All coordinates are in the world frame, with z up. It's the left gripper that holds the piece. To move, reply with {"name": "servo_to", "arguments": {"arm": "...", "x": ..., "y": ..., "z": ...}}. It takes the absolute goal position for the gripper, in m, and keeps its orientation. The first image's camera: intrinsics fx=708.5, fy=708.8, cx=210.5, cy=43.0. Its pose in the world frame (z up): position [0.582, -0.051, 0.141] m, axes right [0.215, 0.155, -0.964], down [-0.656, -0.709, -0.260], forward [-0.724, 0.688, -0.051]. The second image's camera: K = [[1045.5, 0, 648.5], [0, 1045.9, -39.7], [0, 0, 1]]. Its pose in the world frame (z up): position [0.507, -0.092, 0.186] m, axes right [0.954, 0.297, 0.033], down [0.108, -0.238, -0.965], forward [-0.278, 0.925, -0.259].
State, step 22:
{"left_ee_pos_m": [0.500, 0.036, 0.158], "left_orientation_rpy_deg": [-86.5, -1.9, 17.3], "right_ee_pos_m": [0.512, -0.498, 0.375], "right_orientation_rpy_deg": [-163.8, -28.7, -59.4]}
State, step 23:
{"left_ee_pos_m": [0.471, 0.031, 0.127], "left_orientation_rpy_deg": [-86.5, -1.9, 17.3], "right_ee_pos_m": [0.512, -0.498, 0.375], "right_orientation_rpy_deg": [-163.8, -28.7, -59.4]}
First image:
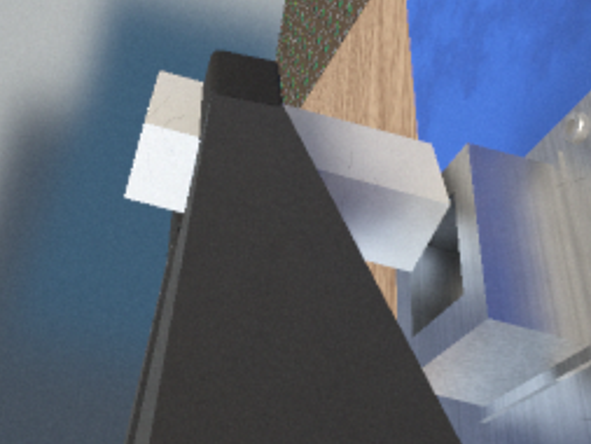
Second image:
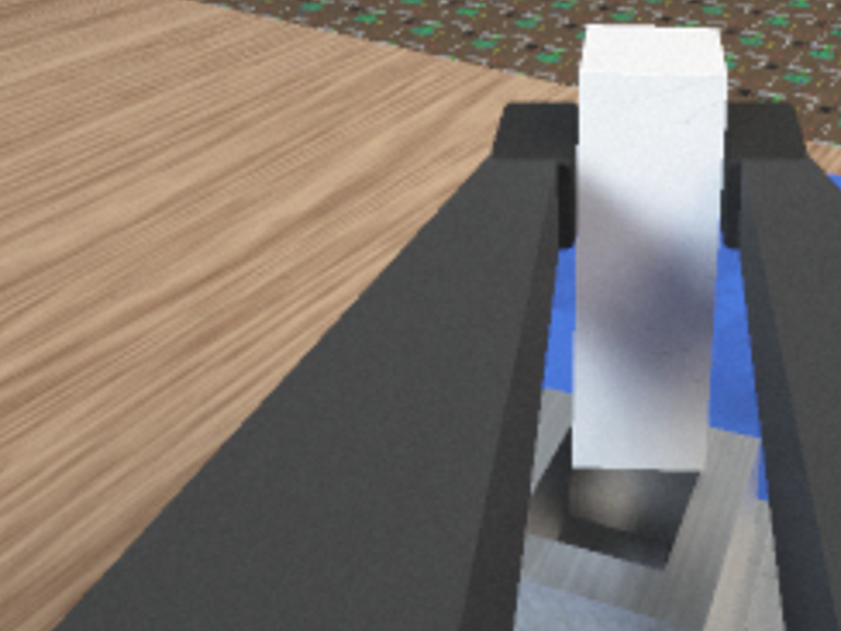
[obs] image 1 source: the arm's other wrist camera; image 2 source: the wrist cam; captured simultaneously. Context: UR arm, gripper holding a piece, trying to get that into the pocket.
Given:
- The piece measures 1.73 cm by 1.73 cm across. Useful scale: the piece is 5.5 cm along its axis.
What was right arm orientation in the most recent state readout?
[-163.8, -28.7, -59.4]
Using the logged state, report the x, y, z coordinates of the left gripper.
[0.471, 0.031, 0.127]
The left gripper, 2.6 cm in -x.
{"name": "servo_to", "arguments": {"arm": "left", "x": 0.445, "y": 0.031, "z": 0.127}}
